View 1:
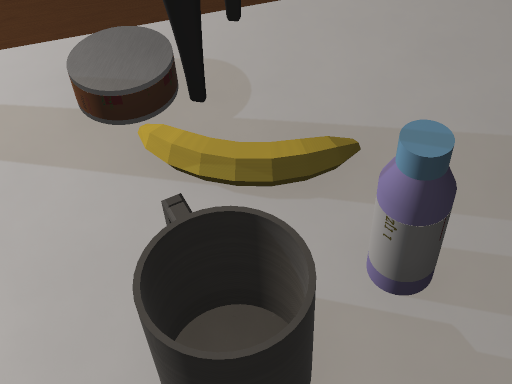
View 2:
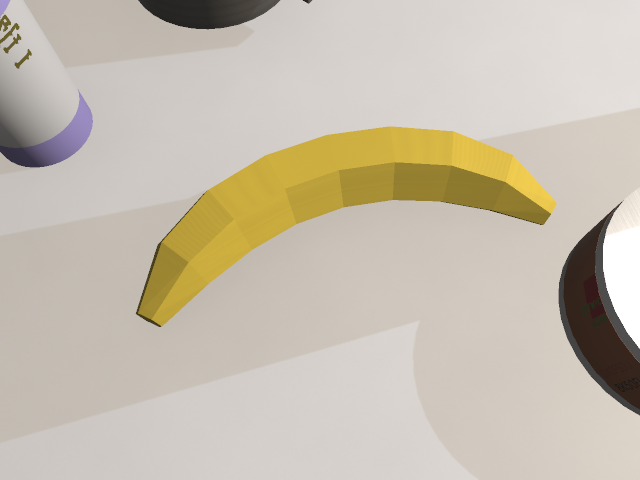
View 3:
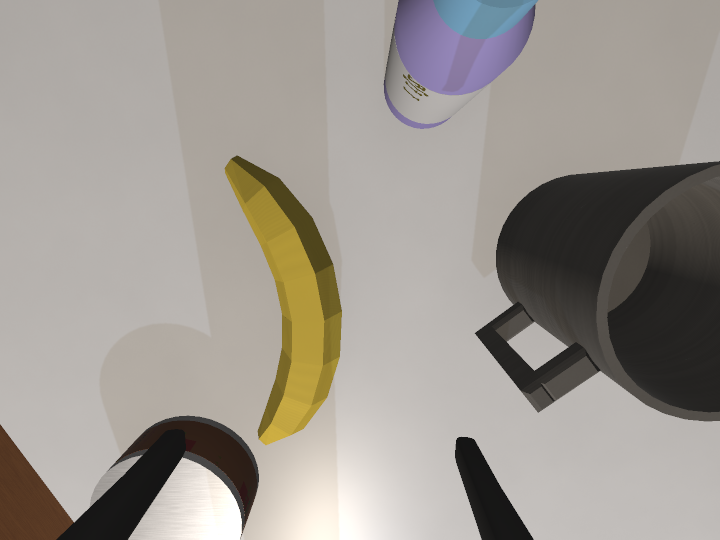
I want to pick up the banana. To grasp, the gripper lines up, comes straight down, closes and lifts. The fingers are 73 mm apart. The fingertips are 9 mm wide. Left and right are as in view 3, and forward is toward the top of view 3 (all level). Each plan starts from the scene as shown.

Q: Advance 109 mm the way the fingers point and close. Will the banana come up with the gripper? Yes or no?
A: Yes

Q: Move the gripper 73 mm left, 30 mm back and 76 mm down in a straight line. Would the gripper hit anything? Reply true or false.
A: false

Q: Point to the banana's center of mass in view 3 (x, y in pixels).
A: [296, 312]

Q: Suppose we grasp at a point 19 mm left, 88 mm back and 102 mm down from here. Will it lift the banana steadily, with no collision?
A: No.

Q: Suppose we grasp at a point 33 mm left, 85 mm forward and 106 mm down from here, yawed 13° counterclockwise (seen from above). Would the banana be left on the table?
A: Yes

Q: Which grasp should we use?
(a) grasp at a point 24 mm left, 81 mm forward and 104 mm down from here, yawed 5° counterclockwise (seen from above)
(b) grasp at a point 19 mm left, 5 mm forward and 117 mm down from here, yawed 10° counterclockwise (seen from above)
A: (b)

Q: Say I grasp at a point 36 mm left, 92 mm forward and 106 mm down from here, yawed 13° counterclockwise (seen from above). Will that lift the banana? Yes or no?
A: No

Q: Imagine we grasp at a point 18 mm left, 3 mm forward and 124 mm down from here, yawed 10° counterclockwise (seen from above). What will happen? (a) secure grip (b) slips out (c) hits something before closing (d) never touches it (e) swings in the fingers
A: c
